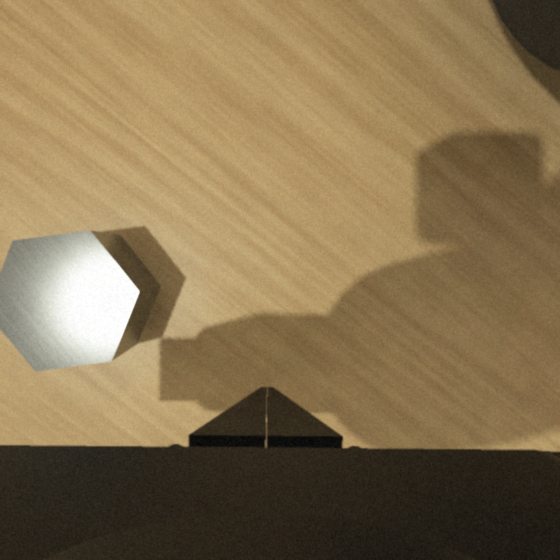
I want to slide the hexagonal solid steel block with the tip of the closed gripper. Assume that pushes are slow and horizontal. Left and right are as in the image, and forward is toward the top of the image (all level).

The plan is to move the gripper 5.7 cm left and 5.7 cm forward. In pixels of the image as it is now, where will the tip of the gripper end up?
(101, 234)

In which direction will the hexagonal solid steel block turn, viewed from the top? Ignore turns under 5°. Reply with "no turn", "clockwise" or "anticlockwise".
anticlockwise
